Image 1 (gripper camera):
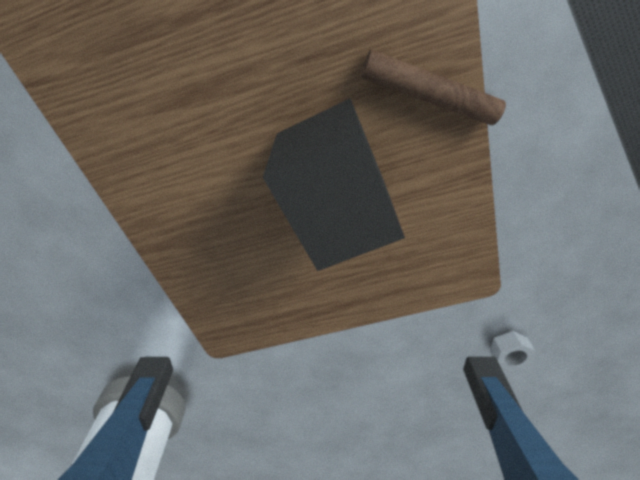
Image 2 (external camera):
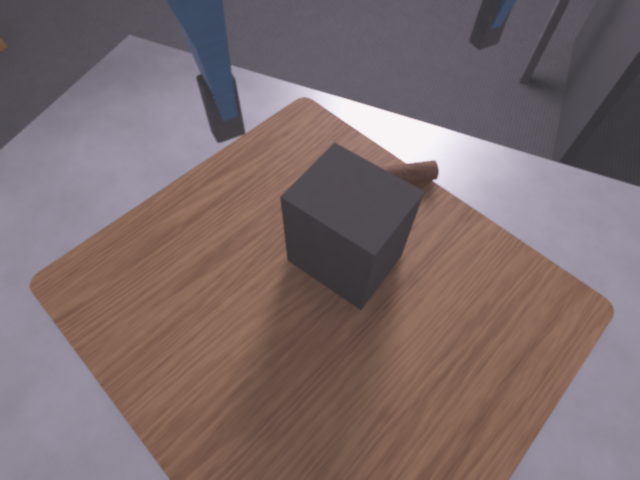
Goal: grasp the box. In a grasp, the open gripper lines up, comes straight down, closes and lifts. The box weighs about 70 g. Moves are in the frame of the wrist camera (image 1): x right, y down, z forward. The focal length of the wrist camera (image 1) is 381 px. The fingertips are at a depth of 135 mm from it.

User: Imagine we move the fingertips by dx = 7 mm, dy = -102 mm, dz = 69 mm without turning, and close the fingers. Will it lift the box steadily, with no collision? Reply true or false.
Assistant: false

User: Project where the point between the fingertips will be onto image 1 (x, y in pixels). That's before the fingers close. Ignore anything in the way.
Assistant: (332, 130)
